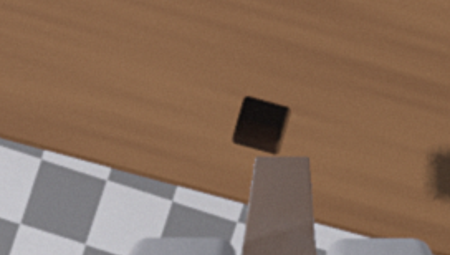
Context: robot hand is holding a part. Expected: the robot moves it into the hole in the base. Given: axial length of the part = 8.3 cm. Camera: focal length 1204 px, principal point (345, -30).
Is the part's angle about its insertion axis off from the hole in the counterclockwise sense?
Yes.
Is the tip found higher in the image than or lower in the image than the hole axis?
Lower
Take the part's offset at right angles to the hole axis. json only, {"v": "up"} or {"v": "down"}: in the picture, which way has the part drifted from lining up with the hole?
{"v": "down"}
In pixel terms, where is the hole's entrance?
(261, 125)
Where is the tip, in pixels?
(282, 183)
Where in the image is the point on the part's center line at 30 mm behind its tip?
(280, 242)
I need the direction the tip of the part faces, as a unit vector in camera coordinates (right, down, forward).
[-0.04, -0.05, 1.00]
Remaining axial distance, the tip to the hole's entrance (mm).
Unclear when looking along the axis: roughly 37 to 59 mm. A side view would help.
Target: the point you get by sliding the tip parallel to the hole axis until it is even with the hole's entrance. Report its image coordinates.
(284, 130)
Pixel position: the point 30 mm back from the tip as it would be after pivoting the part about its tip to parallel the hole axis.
(280, 242)
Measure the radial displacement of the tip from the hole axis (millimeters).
4.0 mm
